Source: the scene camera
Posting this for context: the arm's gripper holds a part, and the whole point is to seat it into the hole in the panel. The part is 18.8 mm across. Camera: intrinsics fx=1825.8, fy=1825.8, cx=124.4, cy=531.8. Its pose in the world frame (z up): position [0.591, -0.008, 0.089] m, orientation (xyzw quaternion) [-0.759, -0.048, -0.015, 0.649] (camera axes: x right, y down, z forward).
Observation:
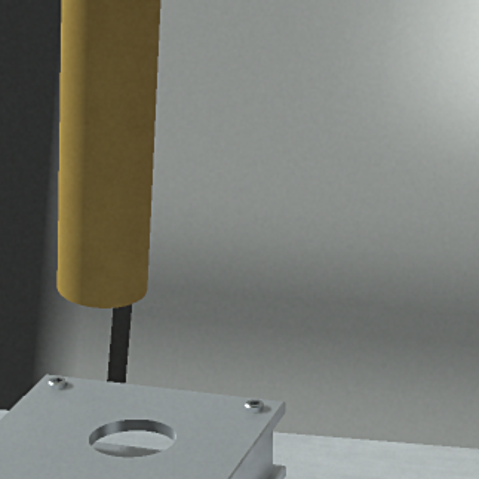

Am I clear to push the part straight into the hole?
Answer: No. Swing the part's tail end 4° left and 6° away from the camera, pivoting on its tip. Shift the part 4.7 mm right and 1.9 mm towards the camera. Then guide it straight in.
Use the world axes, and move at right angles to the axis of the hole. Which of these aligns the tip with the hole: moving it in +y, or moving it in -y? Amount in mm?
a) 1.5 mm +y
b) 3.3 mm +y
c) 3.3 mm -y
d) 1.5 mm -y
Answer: d
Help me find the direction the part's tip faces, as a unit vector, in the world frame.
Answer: [0.02, 0.43, -0.90]
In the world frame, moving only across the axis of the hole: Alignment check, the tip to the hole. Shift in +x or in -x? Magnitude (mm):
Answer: 4.9 mm +x
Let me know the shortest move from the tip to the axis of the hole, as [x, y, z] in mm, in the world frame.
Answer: [4.9, -1.5, 0.0]
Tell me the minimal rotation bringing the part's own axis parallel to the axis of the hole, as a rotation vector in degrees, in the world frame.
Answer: [-6, -5, -2]
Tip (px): (102, 287)
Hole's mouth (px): (132, 437)
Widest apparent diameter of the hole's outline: 88 px
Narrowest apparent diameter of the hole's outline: 38 px
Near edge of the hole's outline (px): (133, 457)
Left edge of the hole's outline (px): (88, 440)
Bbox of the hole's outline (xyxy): [88, 419, 176, 457]
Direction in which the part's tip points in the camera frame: [-0.03, 0.82, 0.57]
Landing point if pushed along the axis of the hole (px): (110, 435)
